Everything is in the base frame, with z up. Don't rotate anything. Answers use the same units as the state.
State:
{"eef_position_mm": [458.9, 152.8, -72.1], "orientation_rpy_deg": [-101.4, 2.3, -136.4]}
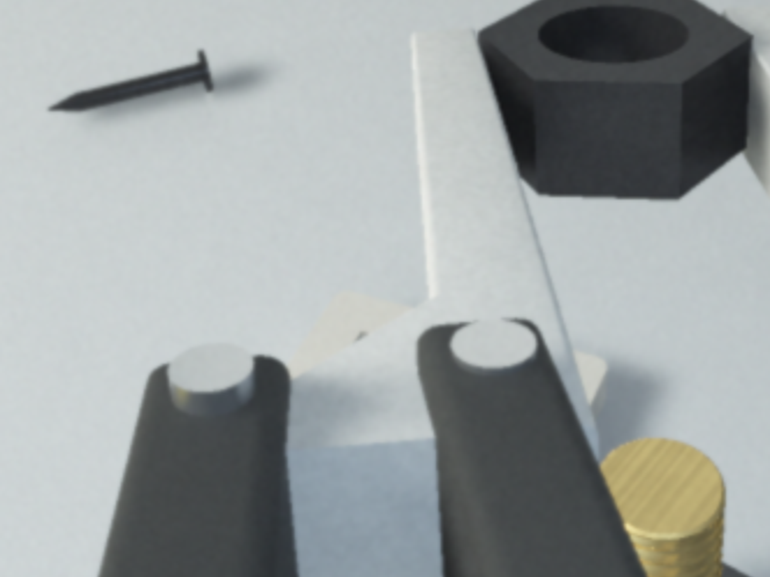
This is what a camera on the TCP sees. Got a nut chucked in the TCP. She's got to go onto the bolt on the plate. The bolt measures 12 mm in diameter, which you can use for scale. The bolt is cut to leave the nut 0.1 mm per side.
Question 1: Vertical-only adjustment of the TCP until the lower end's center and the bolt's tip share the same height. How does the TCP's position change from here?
[0.0, 0.0, -31.5]
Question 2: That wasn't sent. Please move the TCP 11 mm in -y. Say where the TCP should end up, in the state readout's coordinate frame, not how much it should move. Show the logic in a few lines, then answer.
Now at [458.9, 152.8, -72.1]
Move by [0.0, -11.0, 0.0]
x: 458.9 + 0.0 = 458.9
y: 152.8 - 11.0 = 141.8
z: -72.1 + 0.0 = -72.1
Answer: [458.9, 141.8, -72.1]
